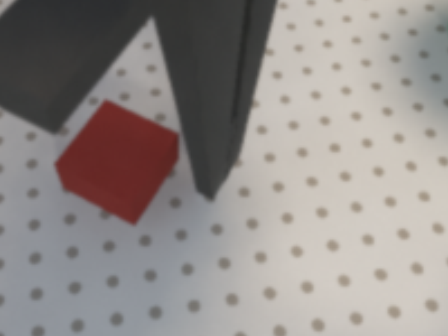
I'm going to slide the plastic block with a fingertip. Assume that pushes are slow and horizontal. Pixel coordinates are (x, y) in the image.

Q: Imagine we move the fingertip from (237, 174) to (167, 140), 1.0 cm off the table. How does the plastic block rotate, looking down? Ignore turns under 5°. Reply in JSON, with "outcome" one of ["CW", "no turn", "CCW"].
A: {"outcome": "CCW"}
